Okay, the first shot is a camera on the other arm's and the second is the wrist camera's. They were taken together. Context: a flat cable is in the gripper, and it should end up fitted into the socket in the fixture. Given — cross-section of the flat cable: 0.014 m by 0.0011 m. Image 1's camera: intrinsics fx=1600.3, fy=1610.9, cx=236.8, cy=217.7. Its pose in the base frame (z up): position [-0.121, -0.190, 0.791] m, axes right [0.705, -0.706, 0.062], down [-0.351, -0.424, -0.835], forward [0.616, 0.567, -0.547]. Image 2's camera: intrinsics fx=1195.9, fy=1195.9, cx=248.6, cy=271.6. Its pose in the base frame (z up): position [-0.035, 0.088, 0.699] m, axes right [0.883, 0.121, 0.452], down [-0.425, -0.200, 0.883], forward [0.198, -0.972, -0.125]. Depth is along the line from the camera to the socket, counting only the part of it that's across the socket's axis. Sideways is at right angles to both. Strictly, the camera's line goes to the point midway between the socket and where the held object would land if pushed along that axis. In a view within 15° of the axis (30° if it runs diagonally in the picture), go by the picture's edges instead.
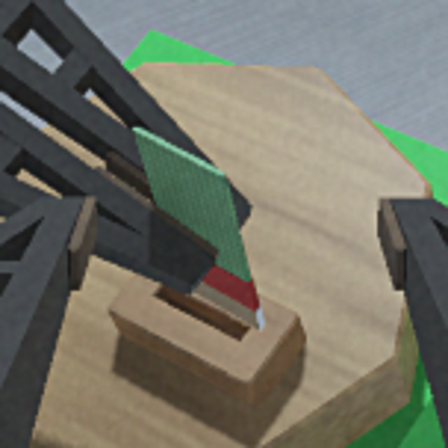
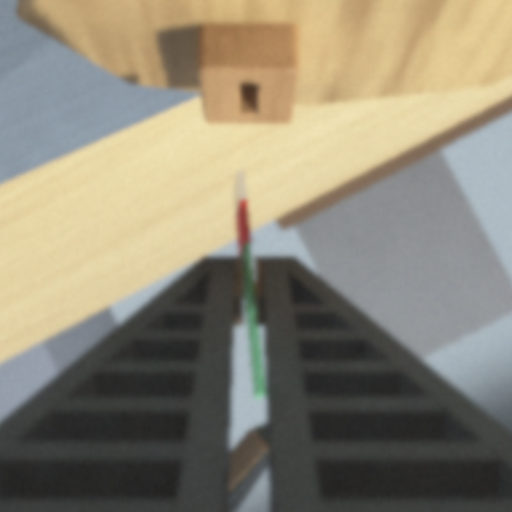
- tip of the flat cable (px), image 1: [221, 304]
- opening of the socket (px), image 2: [248, 100]
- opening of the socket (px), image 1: [200, 311]
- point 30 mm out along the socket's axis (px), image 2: [246, 319]
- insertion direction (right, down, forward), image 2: [0.01, -0.99, 0.14]
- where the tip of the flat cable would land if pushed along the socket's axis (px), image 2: [238, 115]
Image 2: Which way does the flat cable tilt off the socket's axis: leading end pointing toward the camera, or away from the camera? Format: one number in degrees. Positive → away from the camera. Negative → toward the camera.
0
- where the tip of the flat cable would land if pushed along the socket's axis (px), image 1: [238, 341]
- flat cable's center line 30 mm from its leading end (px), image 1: [178, 152]
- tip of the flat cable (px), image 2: [238, 181]
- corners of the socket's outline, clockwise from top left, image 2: [238, 83], [257, 83], [256, 115], [239, 115]
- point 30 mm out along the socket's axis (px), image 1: [142, 187]
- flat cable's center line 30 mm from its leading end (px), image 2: [259, 394]
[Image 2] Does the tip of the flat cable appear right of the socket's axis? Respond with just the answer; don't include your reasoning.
no
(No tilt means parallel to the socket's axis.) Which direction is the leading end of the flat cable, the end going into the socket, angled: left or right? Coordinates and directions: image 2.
left
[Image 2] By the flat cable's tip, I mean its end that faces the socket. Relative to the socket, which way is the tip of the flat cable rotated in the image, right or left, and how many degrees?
Left, 6 degrees
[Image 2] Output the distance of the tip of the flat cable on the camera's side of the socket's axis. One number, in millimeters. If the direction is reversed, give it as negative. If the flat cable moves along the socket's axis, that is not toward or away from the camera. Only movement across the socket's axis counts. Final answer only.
-7.5
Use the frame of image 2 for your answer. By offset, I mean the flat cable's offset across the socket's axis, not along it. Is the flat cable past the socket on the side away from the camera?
Yes
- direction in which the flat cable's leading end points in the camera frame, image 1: [0.16, 0.63, 0.76]
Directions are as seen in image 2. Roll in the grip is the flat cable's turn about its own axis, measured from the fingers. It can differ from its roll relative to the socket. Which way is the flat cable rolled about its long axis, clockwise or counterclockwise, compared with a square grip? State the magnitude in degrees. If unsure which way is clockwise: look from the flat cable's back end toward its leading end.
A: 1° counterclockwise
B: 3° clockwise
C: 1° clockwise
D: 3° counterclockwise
B
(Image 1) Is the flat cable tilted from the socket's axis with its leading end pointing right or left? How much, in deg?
left, 5°
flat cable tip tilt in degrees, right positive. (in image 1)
-5
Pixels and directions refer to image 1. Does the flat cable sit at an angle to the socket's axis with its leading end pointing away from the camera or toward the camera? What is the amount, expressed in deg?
toward, 3°
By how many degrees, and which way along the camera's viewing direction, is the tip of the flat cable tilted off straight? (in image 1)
3° toward the camera
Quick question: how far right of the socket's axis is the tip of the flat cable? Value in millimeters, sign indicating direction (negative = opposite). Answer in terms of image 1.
3.0
